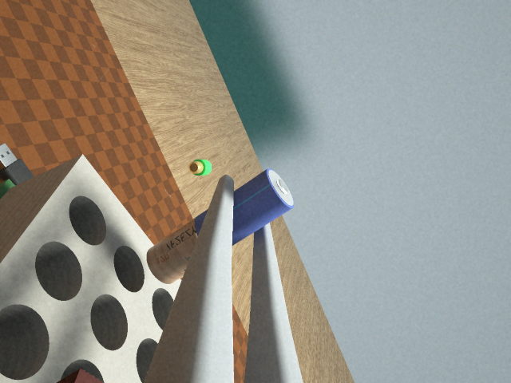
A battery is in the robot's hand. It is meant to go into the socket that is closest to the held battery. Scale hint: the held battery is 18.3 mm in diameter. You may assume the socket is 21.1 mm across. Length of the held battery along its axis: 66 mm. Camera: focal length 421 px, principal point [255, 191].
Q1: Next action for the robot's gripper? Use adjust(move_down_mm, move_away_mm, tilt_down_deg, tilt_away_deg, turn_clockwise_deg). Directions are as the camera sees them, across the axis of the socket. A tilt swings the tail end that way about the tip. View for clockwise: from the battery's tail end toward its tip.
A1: adjust(-3.5, -5.5, 11, 6, 0)
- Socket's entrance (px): [129, 268]
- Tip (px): [161, 265]
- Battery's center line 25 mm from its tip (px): [204, 237]
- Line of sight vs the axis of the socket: 57 degrees
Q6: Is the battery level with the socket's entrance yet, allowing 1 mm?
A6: No
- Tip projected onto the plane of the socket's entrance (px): [139, 273]
